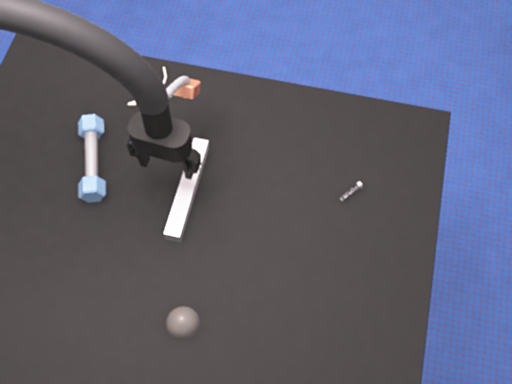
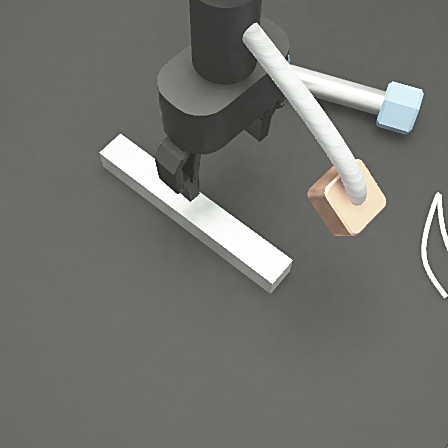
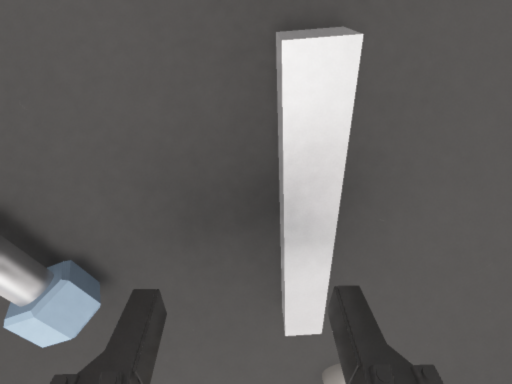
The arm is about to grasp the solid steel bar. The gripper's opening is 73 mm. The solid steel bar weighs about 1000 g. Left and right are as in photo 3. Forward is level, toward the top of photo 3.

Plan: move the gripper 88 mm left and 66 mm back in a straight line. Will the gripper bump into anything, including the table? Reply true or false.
false
